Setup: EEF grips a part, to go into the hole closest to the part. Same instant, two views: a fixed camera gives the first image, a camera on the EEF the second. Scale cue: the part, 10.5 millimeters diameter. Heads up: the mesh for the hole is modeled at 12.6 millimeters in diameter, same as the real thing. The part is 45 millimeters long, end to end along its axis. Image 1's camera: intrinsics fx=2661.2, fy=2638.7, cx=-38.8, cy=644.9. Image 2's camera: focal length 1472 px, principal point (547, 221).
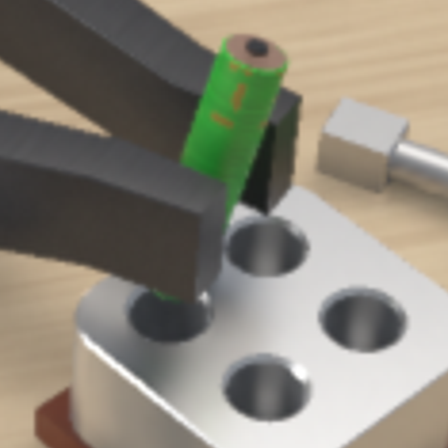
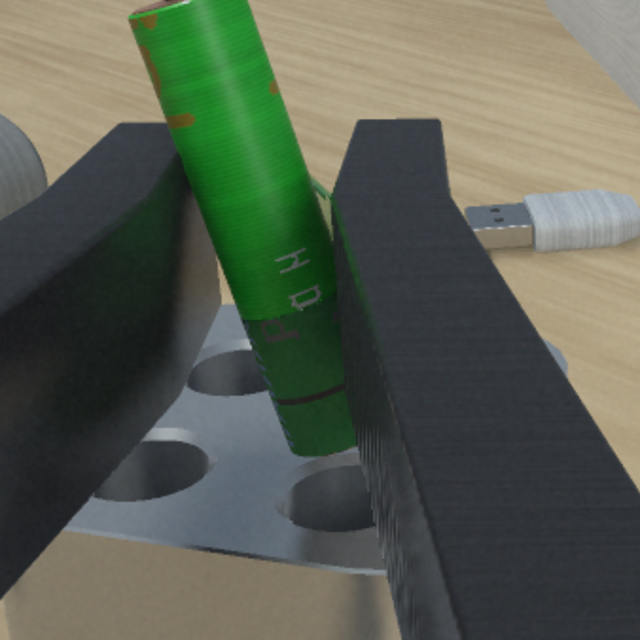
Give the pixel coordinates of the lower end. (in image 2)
(343, 433)
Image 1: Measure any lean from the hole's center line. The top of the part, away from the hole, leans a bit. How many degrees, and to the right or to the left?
11.9° to the right
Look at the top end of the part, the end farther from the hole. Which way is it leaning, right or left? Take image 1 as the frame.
Right
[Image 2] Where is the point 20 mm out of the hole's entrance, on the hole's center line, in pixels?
(333, 306)
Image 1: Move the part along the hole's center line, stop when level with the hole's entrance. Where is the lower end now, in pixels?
(169, 310)
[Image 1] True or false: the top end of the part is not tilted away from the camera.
False
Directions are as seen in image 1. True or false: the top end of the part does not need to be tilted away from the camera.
True
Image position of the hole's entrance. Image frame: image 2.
(347, 490)
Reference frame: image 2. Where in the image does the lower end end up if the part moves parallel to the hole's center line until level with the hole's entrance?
(347, 490)
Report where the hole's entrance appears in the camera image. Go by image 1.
(169, 310)
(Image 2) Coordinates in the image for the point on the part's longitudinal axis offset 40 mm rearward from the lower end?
(198, 38)
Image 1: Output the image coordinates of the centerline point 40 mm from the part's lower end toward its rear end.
(247, 74)
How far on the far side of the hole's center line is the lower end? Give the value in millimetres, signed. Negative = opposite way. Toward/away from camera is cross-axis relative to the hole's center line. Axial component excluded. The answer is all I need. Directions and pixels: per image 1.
0.0
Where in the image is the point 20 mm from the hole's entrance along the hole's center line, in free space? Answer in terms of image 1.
(178, 224)
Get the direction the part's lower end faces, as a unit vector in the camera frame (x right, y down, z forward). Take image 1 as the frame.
[-0.23, 0.70, 0.68]
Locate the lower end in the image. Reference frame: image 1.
(171, 283)
